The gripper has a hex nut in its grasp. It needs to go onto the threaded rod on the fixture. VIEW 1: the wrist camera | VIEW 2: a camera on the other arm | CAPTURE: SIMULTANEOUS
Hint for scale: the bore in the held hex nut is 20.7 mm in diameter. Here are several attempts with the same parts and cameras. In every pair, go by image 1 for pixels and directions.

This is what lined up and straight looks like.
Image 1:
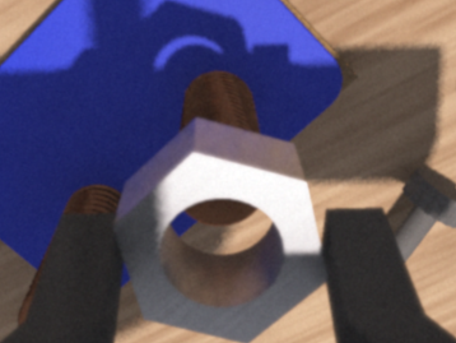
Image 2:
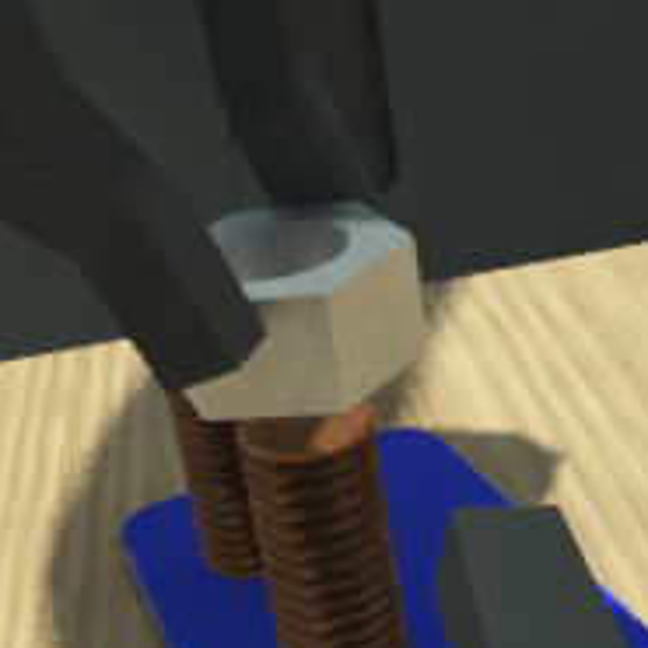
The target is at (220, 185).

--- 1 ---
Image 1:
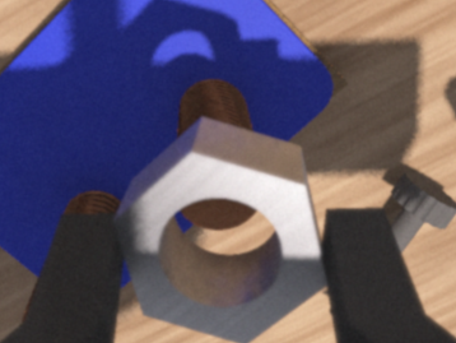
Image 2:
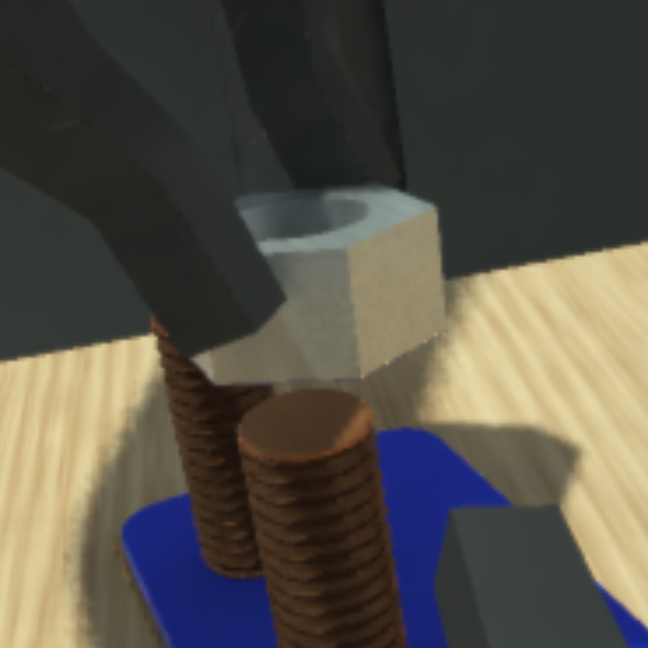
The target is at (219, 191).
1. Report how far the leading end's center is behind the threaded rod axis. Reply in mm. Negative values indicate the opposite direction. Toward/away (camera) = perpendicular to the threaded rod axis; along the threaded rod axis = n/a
-3.2
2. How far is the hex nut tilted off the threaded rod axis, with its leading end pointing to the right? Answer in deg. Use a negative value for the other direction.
6

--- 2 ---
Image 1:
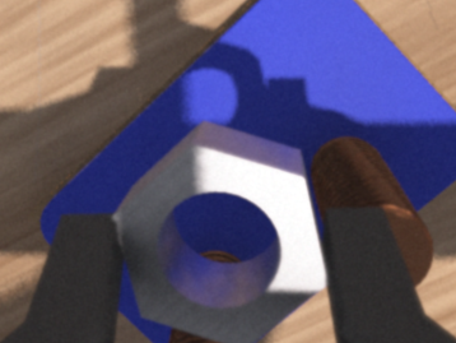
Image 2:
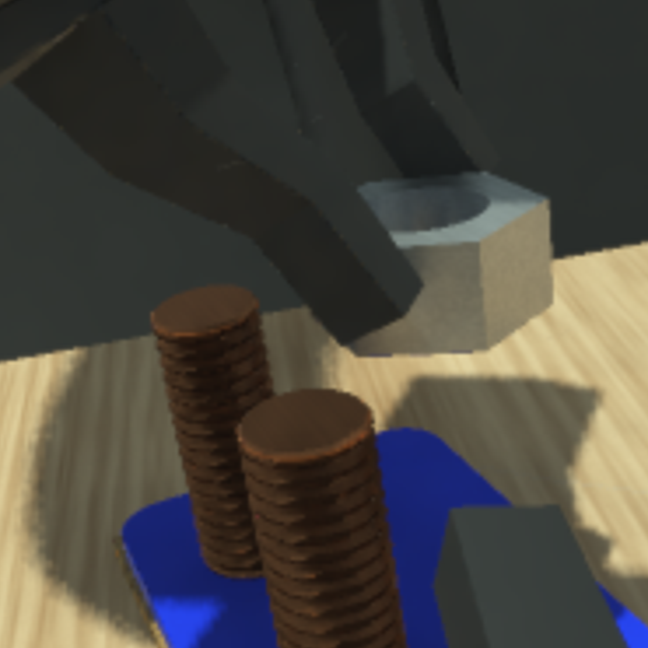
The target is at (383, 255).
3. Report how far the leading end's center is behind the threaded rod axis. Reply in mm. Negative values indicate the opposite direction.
-15.1
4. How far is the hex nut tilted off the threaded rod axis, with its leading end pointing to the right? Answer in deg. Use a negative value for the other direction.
2

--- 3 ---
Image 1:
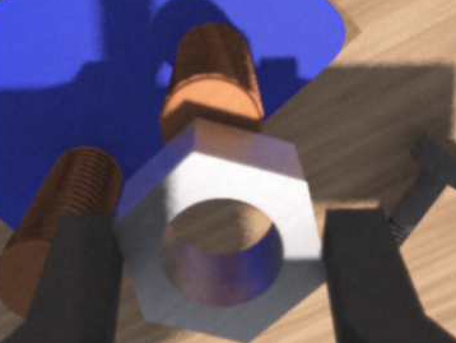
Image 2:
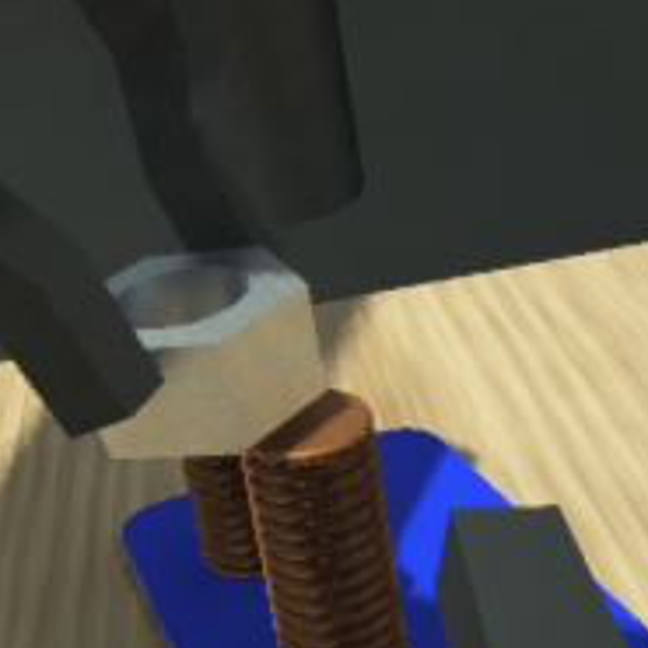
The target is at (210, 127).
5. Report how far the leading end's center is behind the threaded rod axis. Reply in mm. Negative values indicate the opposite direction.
14.9
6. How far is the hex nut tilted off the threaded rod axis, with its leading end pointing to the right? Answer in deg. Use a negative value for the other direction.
-1
